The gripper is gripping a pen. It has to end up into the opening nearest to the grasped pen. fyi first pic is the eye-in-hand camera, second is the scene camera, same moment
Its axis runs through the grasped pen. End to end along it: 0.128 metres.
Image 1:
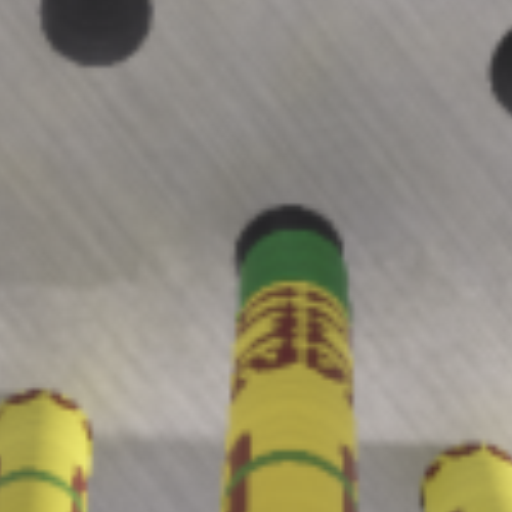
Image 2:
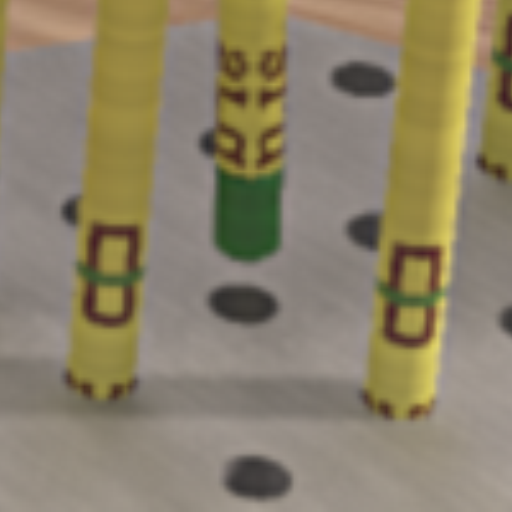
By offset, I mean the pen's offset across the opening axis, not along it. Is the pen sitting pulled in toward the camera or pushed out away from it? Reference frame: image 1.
Pulled in toward the camera, 0.8 mm.

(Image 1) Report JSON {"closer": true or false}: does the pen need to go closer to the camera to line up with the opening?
{"closer": false}

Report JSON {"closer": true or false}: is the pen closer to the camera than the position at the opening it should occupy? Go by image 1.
{"closer": true}

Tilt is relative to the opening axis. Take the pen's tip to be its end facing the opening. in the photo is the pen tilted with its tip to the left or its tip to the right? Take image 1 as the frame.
right

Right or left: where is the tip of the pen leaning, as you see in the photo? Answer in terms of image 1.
right
